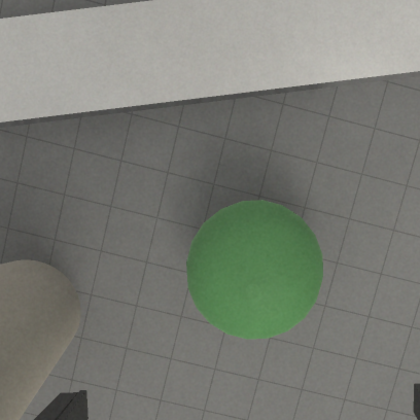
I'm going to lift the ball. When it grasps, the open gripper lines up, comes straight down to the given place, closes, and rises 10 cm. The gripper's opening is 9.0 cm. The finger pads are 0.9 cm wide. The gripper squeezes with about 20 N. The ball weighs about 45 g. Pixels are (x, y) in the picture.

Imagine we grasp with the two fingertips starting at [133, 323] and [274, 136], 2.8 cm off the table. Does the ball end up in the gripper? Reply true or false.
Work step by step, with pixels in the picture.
Way in: clear.
The fingers overlap it by 1.4 cm from their tips.
They meet a corner or a slope.
That's too steep for friction to hold.
Answer: false
